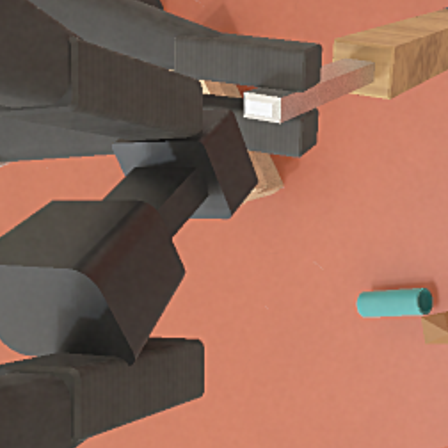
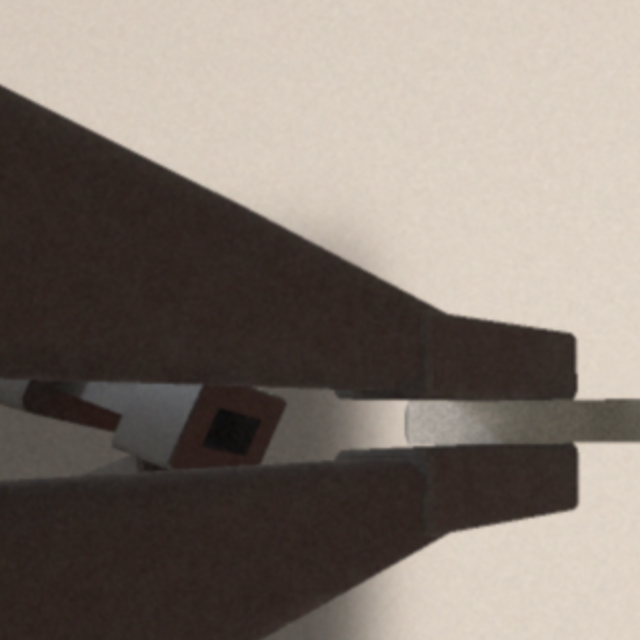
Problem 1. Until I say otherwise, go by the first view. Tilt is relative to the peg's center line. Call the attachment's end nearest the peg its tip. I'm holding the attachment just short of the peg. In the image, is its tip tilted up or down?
Up
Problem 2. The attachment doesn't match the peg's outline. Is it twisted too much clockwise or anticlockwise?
anticlockwise
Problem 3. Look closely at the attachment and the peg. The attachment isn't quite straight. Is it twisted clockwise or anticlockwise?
anticlockwise
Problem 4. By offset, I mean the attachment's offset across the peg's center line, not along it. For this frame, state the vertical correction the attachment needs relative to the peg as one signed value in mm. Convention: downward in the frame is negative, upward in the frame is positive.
+2.5 mm
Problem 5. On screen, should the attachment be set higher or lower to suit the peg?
higher
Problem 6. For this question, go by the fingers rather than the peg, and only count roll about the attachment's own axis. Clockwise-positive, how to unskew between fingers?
-2.4°
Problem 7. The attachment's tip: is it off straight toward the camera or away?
Toward, by 8.3°.
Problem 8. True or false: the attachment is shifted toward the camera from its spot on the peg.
True
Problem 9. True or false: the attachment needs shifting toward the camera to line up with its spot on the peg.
False
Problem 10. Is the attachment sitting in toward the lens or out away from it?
in
